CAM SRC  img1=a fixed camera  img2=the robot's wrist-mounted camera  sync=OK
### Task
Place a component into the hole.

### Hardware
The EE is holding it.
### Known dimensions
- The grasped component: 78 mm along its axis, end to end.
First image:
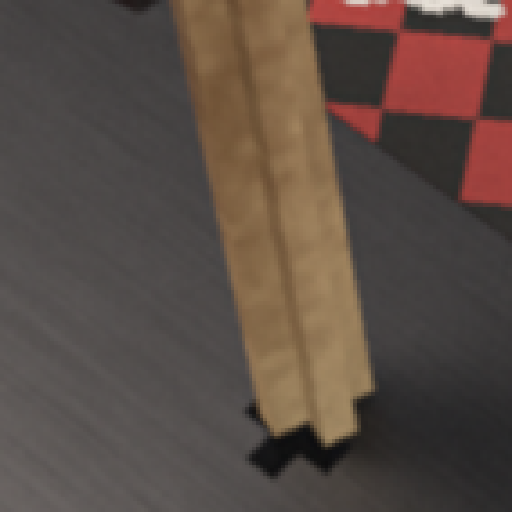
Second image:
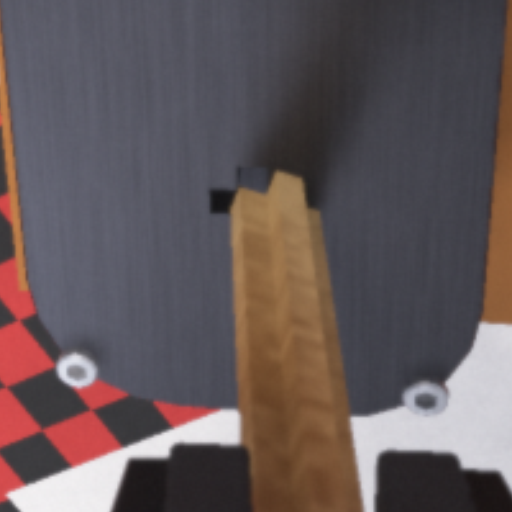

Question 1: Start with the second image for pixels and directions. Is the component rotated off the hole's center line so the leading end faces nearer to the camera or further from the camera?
Further
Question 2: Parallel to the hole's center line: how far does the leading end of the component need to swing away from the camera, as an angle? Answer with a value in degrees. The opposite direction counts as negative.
-9
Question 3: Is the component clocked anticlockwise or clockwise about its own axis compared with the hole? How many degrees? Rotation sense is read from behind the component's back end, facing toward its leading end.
Clockwise, 20 degrees
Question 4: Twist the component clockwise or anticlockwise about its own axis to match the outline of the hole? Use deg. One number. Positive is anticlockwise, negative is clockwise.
20
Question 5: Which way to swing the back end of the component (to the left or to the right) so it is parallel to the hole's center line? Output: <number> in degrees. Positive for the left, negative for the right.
6
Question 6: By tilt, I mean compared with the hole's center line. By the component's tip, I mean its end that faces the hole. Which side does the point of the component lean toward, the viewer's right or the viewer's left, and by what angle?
The viewer's left, 6°
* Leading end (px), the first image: (317, 403)
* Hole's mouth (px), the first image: (297, 430)
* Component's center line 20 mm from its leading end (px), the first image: (284, 235)
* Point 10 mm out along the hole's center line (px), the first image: (282, 368)
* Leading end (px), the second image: (274, 209)
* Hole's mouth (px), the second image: (252, 203)
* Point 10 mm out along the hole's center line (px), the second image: (242, 258)
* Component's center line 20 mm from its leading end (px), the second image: (283, 305)
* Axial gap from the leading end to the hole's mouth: 0.9 mm
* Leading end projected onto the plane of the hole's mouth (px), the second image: (275, 204)
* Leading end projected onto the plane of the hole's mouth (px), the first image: (318, 409)
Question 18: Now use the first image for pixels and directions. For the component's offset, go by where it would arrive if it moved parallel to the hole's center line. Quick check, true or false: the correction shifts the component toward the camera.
True
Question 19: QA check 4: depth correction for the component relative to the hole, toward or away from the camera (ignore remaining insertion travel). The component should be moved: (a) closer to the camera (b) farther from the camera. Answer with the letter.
a
